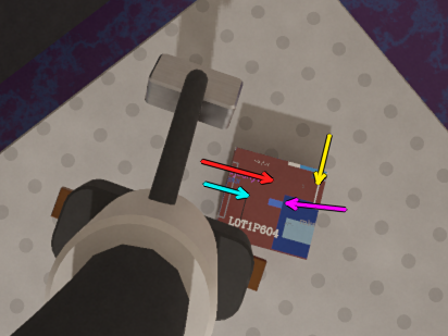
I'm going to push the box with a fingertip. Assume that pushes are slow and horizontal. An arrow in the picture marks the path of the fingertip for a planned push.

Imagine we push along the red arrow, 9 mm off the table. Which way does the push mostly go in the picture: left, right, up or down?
right

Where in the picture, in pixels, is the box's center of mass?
(269, 201)

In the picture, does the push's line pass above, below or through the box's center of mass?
Above it

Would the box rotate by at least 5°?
Yes
